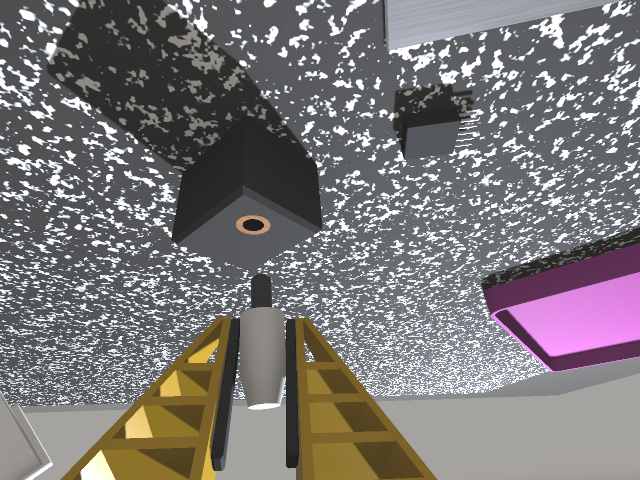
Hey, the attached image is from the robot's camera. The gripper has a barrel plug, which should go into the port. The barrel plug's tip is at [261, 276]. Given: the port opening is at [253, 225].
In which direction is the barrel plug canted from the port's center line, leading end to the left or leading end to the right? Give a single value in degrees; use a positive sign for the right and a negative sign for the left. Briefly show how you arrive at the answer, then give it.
Leading end at [261, 276]
30 mm back along its center line: [264, 394]
If it were straight, that would be at [259, 394]
The difference has a component of 4.9 px to the right
At about 4.44 px/mm, that's 4.9 / 4.44 = 1.1 mm
Its tail end leans asin(1.1 / 30) = 2° that way, so its leading end points to the left
Answer: -2
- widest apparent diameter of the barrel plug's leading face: 14 px
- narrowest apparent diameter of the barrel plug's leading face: 6 px
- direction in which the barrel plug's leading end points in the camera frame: [-0.10, -0.84, 0.53]
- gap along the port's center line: 17.0 mm
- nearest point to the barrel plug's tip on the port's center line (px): [251, 277]
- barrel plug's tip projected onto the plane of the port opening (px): [261, 225]
